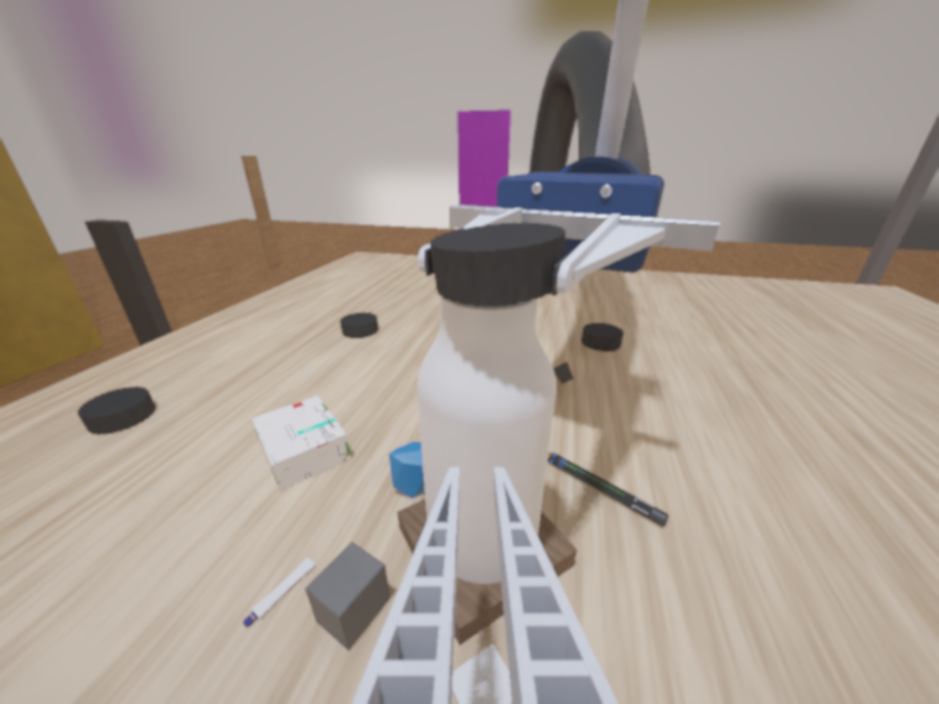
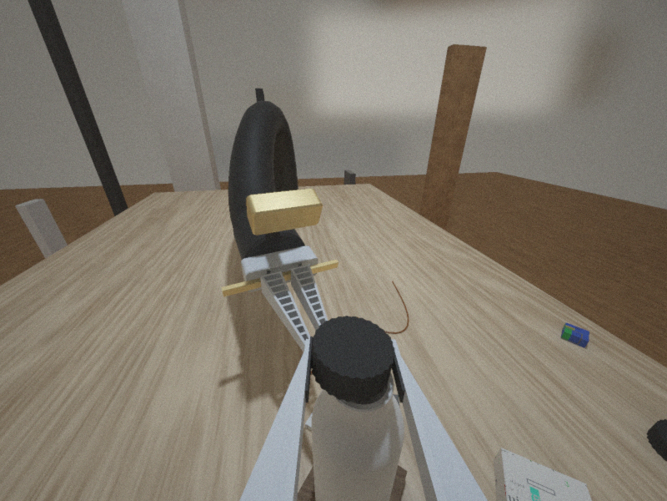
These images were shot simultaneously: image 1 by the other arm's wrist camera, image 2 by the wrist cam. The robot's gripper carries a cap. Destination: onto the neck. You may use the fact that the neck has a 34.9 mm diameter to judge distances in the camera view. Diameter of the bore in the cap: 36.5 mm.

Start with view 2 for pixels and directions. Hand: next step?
Tilt the cap's top 5 degrees left and 3 degrees toward the camera, pivoting on its lower end. Move the cap 6 mm right and 3 mm toward the camera. Then slide it straight on.
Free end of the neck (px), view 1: (488, 290)
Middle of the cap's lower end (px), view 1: (499, 282)
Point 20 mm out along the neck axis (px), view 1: (490, 231)
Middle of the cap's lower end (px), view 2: (349, 364)
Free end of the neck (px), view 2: (360, 377)
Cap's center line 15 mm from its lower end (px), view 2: (353, 343)
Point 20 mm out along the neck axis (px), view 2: (363, 350)
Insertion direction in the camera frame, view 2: [-0.01, 0.89, 0.45]
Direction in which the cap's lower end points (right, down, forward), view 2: [-0.09, 0.91, 0.41]
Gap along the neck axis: 5 mm
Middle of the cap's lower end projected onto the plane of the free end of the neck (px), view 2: (349, 370)
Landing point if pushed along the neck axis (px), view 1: (498, 296)
